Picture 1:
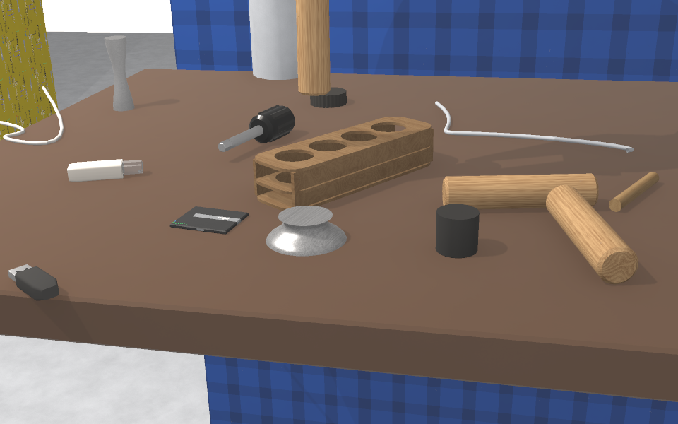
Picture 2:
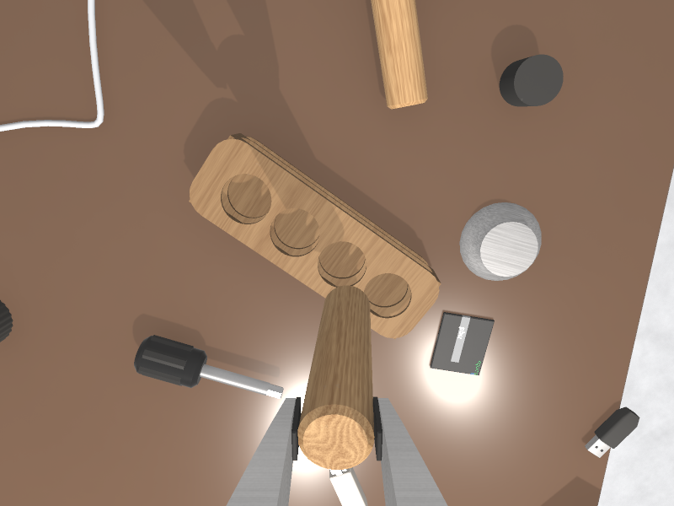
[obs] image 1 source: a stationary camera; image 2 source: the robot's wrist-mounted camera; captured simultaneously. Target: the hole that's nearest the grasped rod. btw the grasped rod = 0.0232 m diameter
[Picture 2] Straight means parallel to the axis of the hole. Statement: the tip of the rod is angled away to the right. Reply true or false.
true
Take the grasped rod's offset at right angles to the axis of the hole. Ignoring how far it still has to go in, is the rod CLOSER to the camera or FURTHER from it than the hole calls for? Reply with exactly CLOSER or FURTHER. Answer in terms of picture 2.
FURTHER
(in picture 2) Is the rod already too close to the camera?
No
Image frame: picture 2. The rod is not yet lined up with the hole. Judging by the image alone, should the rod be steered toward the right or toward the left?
Toward the left
